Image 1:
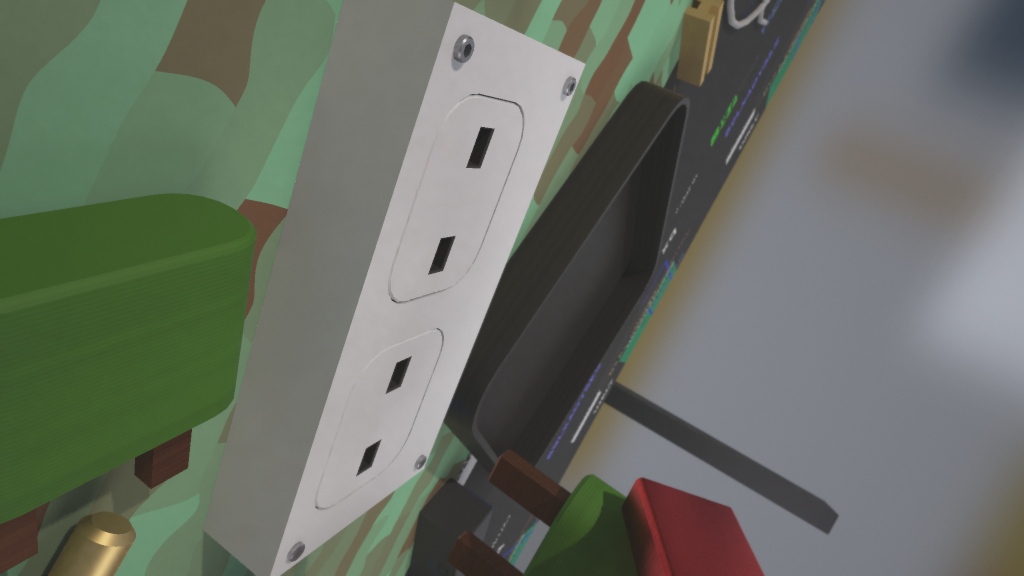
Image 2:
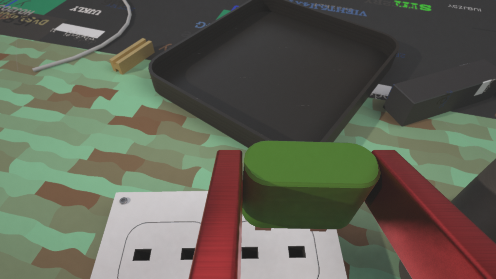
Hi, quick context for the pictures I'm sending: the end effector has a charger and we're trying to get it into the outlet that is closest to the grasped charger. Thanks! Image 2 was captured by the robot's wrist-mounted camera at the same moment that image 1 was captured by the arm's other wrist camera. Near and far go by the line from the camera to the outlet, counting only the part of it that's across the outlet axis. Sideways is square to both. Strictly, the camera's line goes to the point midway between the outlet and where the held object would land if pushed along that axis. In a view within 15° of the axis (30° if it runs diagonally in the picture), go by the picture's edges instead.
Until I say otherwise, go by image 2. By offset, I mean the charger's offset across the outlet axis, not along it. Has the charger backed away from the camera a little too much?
Yes
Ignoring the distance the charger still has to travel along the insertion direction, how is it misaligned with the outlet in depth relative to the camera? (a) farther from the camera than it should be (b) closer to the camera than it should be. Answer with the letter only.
a
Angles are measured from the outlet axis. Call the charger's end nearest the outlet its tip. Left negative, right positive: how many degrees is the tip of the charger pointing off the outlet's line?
-3°
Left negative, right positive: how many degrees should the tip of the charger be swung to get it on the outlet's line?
3°
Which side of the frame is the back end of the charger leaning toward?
Right
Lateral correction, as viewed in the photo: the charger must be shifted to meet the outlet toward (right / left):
Left
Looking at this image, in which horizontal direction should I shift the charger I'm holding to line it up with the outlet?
To the left.
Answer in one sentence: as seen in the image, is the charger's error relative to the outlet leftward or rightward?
Its error is rightward.
